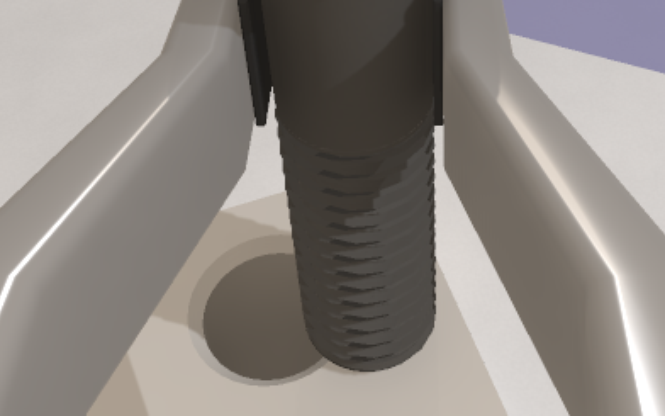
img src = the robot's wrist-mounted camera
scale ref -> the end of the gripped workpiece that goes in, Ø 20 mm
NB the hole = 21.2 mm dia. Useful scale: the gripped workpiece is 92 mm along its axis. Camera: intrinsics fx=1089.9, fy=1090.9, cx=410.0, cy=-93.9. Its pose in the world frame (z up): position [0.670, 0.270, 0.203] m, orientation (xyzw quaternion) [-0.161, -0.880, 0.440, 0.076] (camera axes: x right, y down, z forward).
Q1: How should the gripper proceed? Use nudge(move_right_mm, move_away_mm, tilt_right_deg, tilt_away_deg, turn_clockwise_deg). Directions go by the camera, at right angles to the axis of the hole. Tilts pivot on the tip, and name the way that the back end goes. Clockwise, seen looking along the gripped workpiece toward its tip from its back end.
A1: nudge(-14.1, 4.2, 1, -1, 0)

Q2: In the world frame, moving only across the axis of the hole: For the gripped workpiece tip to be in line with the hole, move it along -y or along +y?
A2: -y

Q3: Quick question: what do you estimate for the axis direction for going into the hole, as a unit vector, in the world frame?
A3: [0.00, 0.00, -1.00]

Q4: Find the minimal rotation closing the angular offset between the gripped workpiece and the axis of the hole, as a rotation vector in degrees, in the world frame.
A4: [-1, 0, 0]

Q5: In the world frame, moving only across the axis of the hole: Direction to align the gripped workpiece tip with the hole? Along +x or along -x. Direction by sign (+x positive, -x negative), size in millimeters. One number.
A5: 13.0

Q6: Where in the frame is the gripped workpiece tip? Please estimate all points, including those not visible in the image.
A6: (370,312)

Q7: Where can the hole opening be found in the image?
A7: (272,305)

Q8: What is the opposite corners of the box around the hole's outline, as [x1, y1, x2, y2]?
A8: [201, 245, 343, 372]

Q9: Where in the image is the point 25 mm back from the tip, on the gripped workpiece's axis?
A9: (362,203)

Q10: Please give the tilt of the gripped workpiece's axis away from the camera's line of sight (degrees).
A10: 33

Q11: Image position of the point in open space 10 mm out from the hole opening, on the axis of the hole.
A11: (267,265)

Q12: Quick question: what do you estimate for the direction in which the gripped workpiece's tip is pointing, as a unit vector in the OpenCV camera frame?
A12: [0.02, 0.80, 0.60]

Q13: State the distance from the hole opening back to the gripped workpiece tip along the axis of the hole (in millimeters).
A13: 1.2

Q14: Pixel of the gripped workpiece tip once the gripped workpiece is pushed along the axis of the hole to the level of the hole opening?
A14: (370,317)

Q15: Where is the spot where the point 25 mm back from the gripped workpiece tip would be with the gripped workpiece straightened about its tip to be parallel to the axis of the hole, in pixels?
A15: (364,205)
